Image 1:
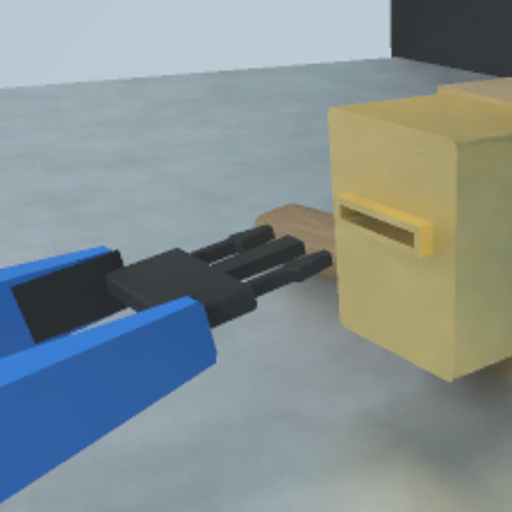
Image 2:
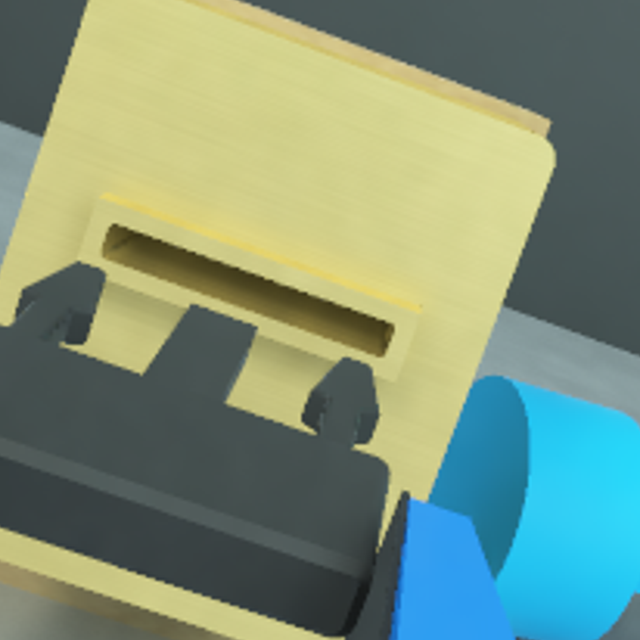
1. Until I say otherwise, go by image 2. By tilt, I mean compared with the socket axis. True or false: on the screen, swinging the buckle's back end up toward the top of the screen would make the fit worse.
False

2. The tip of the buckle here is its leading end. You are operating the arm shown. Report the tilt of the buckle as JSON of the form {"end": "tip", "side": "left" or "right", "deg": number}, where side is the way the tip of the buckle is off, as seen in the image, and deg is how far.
{"end": "tip", "side": "right", "deg": 3}

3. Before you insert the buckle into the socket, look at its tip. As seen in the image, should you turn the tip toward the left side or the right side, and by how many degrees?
The left side, 3 degrees

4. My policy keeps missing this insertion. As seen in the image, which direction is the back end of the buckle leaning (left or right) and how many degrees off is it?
Left, 3 degrees
